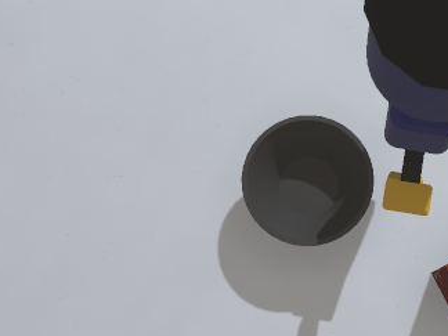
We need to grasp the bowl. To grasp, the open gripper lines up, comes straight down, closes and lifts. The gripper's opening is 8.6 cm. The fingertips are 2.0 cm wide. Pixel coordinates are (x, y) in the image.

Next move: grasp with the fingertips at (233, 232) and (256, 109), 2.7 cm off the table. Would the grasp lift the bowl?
No.
